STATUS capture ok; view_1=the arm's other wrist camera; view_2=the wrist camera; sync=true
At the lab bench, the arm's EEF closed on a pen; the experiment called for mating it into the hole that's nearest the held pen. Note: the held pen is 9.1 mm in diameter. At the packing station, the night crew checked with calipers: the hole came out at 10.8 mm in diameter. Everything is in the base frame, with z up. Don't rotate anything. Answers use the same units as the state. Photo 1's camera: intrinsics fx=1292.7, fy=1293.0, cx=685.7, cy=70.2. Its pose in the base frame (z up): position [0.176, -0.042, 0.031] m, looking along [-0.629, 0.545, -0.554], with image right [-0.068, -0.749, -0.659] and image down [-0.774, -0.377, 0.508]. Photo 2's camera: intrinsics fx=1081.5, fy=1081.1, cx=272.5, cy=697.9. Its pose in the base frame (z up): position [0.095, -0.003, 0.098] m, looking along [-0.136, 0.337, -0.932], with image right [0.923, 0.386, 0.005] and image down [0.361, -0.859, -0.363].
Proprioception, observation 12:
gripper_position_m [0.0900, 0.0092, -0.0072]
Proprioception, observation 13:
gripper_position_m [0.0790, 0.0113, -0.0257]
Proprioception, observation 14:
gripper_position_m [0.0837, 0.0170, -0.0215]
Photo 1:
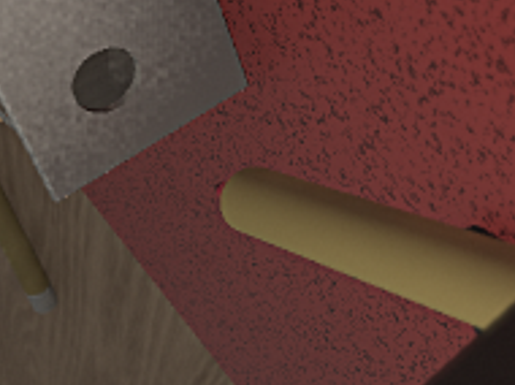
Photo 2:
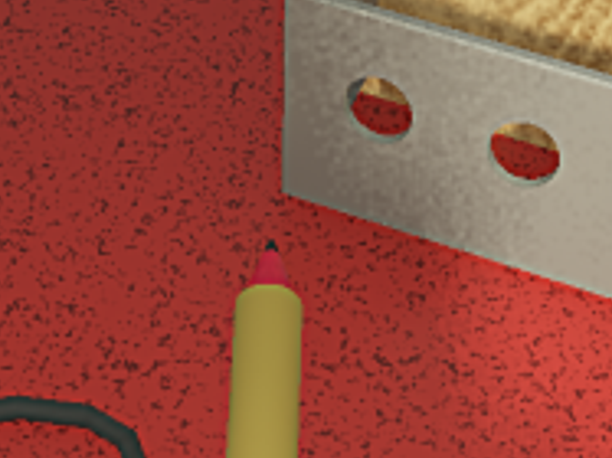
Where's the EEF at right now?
[0.0837, 0.0170, -0.0215]

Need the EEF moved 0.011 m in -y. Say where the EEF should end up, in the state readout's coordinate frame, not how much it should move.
[0.0837, 0.0060, -0.0215]

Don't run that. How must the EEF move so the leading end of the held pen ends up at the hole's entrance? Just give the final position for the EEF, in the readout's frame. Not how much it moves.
[0.0882, 0.0465, -0.0223]
